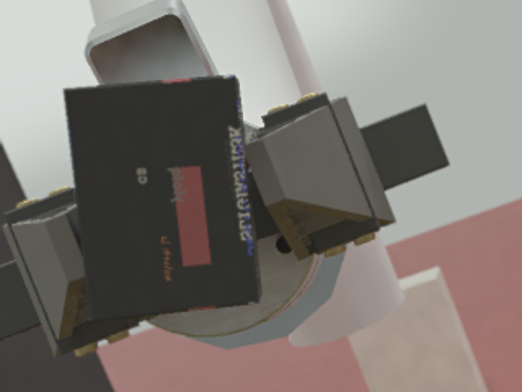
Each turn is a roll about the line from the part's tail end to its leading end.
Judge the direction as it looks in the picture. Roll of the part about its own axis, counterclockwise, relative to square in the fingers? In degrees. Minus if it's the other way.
-16
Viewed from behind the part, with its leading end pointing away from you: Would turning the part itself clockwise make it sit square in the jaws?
Yes
